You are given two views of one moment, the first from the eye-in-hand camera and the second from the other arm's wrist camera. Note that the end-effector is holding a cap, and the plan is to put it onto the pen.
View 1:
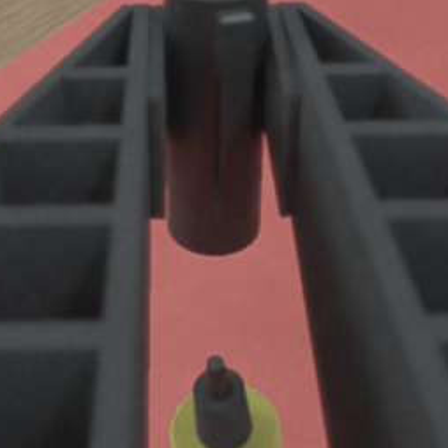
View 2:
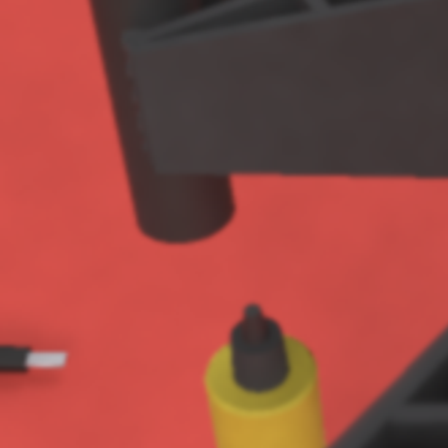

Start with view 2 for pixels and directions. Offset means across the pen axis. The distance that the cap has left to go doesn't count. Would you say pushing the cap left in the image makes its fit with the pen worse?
Yes
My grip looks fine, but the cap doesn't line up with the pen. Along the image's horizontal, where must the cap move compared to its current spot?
To the right of it.
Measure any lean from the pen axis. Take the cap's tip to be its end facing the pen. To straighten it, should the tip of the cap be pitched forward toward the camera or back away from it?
The tip should be pitched back away from the camera.
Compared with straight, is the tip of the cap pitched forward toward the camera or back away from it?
The tip is pitched forward toward the camera.
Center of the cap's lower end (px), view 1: [213, 224]
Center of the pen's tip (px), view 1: [215, 362]
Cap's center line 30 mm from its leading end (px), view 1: [215, 33]
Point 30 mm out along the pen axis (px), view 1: [190, 189]
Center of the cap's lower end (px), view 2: [186, 215]
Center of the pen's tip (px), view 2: [252, 309]
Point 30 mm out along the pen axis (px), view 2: [228, 145]
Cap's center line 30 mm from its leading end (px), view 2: [148, 13]
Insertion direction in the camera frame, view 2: [-0.02, 0.73, 0.68]
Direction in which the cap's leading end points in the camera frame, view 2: [0.02, 0.80, 0.60]
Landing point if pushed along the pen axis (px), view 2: [203, 313]
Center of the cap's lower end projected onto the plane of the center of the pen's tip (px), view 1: [226, 325]
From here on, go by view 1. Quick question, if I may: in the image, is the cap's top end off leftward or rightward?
It is off 6° rightward.
